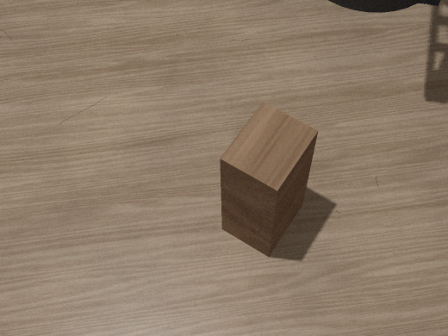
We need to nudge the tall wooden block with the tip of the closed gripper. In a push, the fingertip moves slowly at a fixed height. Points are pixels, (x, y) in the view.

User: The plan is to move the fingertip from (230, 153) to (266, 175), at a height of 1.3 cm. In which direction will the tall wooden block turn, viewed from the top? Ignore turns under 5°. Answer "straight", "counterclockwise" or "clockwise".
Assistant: clockwise

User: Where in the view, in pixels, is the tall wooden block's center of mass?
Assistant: (265, 184)

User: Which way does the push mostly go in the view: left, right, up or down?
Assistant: right
